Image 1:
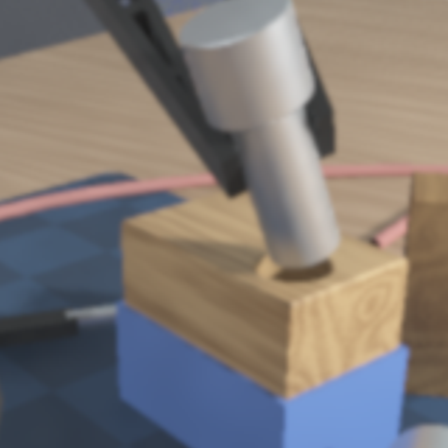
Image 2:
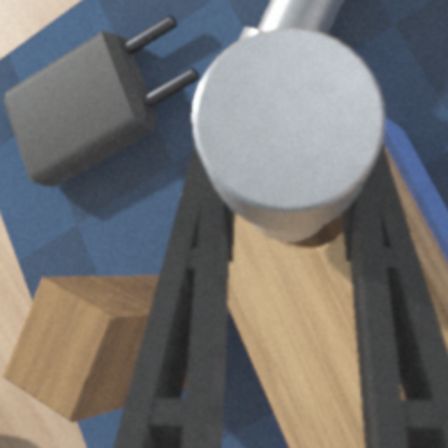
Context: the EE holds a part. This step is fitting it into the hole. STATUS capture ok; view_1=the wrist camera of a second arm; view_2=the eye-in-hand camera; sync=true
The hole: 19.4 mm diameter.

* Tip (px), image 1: (305, 249)
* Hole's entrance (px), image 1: (293, 265)
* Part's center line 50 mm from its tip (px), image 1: (249, 70)
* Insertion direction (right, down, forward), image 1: [0.01, 0.88, 0.48]
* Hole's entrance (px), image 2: (307, 201)
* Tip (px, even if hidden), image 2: (287, 197)
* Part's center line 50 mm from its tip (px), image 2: (288, 139)
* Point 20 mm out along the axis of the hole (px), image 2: (273, 193)
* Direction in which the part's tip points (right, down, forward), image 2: [0.06, 0.26, 0.96]
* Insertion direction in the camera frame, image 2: [0.40, 0.16, 0.90]
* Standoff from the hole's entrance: 4.4 mm
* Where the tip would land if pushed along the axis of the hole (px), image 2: (294, 199)
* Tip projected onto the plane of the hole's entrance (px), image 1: (304, 265)

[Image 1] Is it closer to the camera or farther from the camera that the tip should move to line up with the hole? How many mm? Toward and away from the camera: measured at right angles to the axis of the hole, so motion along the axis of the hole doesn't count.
Closer, 0.5 mm

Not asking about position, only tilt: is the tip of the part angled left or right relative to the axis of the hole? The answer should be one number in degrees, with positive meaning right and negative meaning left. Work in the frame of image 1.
17

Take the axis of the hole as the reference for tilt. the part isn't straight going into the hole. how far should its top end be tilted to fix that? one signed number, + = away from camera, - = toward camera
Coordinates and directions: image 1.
+12°

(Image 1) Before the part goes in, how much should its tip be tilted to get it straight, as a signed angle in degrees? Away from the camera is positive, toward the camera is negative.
-12°
